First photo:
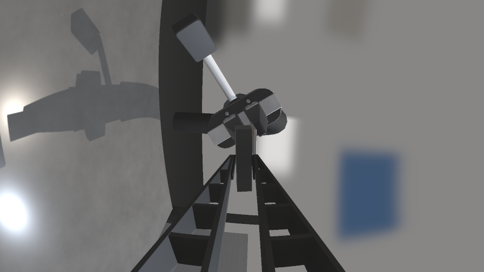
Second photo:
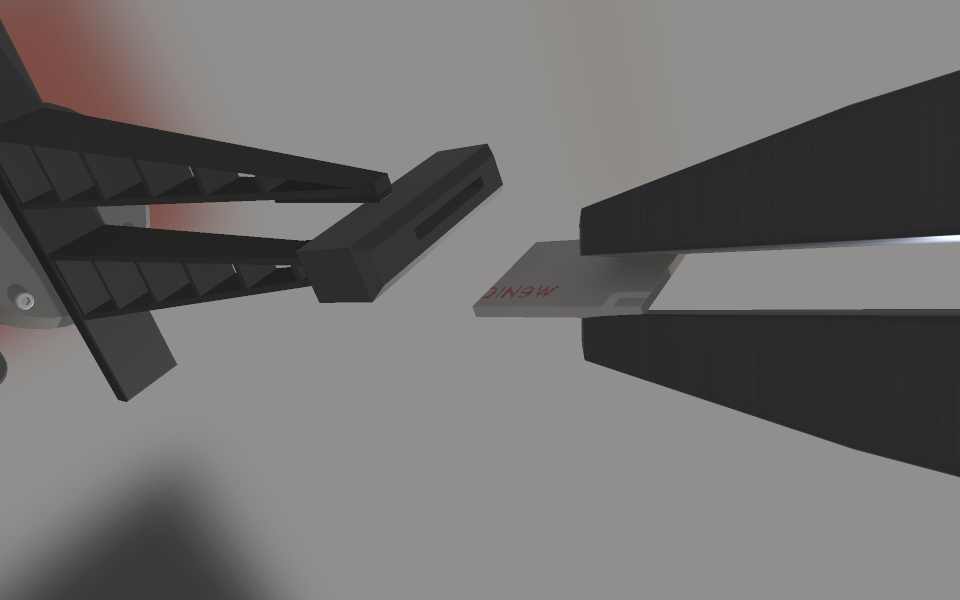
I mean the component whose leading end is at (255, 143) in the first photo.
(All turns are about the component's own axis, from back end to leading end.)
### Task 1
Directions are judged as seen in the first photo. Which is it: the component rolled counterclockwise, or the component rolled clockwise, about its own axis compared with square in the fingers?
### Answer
clockwise
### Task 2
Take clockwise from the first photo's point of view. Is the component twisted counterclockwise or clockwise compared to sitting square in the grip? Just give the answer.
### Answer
clockwise
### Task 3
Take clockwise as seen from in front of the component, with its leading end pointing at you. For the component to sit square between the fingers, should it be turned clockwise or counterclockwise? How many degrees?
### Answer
30° counterclockwise
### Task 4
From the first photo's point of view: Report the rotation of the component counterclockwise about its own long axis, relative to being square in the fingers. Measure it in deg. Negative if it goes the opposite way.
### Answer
-30
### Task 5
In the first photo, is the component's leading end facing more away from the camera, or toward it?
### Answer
toward
